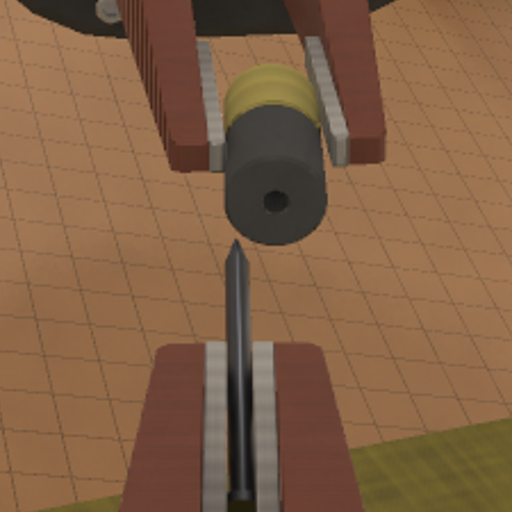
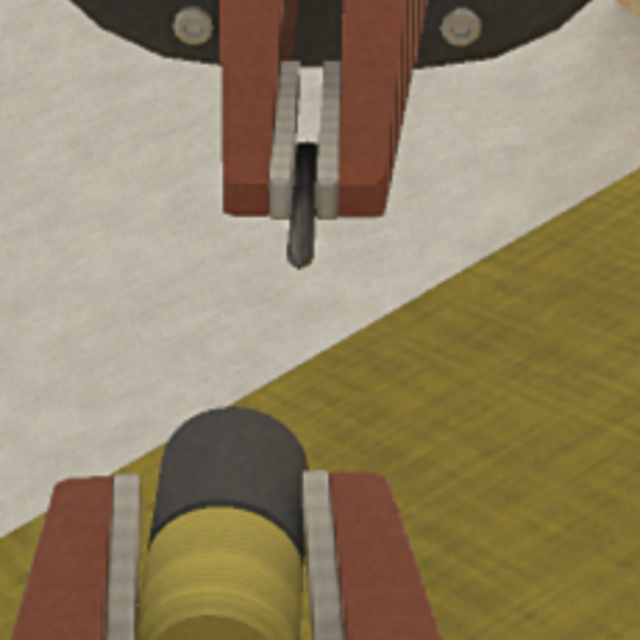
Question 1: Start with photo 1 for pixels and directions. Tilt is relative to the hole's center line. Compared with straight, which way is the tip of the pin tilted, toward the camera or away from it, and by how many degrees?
Toward the camera, 11.8°

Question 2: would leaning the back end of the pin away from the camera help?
no

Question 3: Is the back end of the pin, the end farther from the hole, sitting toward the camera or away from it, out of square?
Away from it

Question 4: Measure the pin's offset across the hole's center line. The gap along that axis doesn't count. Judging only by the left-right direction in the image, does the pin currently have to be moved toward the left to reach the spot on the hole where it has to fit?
No

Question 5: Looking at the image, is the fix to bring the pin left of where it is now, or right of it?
The fix is to bring it right.

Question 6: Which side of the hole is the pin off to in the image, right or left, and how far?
Left, 4.0 mm

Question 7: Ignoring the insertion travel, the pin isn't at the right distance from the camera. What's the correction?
Move it farther from the camera.

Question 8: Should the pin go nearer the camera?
No
